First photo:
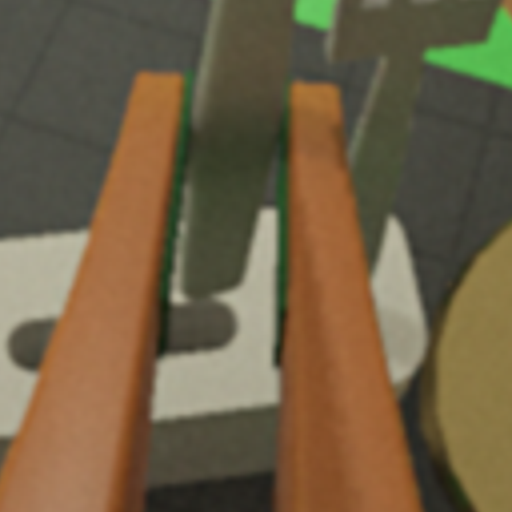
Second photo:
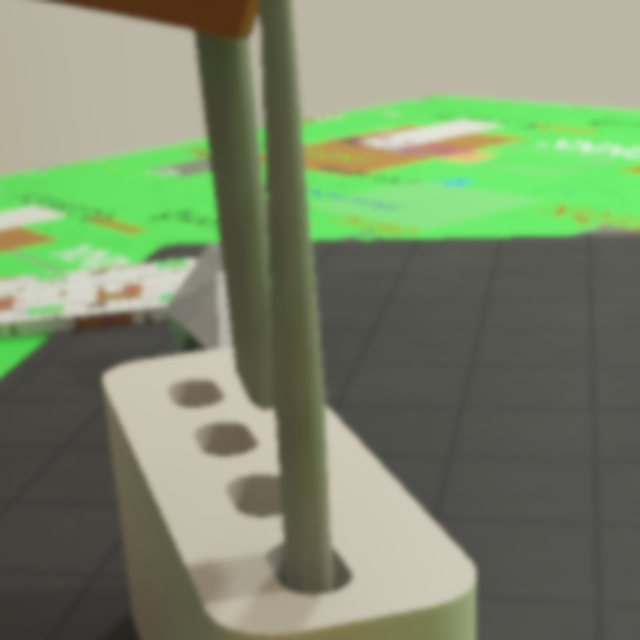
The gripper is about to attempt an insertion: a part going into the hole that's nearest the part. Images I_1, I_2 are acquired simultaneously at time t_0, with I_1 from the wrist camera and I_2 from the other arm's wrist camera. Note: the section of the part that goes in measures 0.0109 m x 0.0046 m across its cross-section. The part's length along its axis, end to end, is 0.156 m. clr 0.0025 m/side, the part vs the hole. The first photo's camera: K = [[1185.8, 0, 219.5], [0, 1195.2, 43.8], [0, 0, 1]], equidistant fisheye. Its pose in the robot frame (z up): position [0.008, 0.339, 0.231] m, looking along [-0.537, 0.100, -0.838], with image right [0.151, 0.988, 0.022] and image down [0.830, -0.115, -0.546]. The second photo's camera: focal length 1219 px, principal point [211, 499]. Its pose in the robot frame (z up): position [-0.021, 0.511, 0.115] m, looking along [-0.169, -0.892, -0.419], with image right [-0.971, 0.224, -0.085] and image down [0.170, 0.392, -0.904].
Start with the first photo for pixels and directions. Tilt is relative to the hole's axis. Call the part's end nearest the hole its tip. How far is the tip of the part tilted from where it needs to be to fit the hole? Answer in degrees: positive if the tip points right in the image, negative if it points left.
-2.2°
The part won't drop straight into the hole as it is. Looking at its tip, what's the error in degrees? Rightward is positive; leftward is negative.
-2.2°
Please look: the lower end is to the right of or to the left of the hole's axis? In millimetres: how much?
2.7 mm right
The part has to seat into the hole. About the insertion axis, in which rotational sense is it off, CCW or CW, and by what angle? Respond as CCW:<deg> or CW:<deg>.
CCW:6.8
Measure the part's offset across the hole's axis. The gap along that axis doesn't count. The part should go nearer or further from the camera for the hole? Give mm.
Nearer, 0.9 mm.
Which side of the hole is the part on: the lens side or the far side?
the far side
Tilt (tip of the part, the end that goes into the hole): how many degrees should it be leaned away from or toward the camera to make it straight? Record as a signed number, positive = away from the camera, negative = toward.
-2.4°
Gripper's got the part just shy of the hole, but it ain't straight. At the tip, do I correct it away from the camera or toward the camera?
Toward
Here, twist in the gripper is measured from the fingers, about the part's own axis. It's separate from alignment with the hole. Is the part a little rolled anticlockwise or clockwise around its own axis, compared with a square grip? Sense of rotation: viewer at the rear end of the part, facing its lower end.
Anticlockwise
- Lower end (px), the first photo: [209, 289]
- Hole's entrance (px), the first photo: [192, 327]
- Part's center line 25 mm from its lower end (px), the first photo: [219, 231]
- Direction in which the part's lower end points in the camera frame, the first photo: [-0.06, 0.51, 0.86]
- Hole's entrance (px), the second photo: [261, 494]
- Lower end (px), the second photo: [262, 402]
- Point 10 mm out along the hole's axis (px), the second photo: [257, 432]
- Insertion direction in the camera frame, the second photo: [0.08, 0.90, 0.42]
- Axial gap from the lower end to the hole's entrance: 15.7 mm
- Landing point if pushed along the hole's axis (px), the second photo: [269, 501]
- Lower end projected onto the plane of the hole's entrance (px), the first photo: [208, 322]
